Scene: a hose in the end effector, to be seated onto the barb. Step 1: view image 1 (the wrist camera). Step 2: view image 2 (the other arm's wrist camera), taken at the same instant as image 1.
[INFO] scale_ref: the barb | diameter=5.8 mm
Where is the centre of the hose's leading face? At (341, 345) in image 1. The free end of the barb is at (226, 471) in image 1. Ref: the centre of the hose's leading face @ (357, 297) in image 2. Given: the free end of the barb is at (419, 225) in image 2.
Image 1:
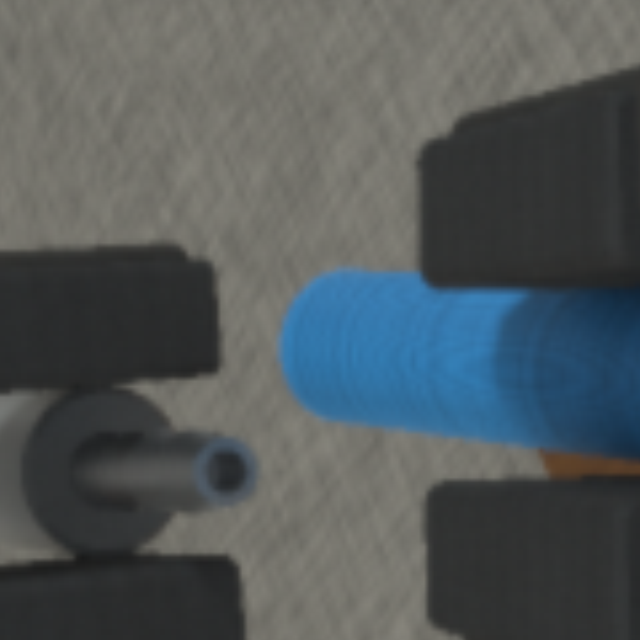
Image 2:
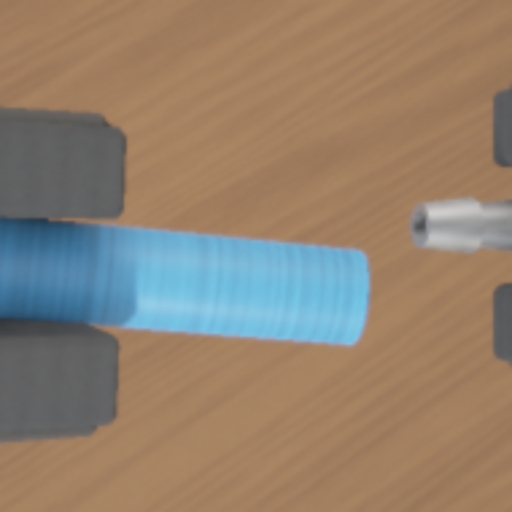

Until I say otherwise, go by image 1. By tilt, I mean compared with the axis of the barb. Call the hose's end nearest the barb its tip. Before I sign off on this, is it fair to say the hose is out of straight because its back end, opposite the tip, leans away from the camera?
Yes
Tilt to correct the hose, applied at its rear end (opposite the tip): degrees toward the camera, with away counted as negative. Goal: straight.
9.7°
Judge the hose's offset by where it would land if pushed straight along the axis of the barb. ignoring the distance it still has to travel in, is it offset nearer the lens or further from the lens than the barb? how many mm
further from the lens, 7.1 mm
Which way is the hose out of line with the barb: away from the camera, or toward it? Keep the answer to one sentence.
It is out of line away from the camera.
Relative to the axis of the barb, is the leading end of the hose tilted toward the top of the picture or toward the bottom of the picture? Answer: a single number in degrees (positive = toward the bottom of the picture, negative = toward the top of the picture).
-5.6
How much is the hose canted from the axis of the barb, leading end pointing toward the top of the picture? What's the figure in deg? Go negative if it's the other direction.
+5.6
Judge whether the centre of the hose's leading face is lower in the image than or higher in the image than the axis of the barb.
Higher
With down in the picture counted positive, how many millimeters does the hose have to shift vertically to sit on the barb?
7.8 mm
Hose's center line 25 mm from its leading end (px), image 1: (582, 367)
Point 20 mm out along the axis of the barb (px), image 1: (350, 472)
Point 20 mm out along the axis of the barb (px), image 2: (229, 225)
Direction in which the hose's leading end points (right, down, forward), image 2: [0.94, 0.10, 0.33]
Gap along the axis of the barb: 3.7 mm
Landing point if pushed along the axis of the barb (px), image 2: (388, 296)
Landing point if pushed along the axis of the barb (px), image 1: (319, 347)
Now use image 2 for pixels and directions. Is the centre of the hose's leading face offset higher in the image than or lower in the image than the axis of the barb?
Lower
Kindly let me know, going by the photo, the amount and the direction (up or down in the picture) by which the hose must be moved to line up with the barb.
Up, 7.4 mm
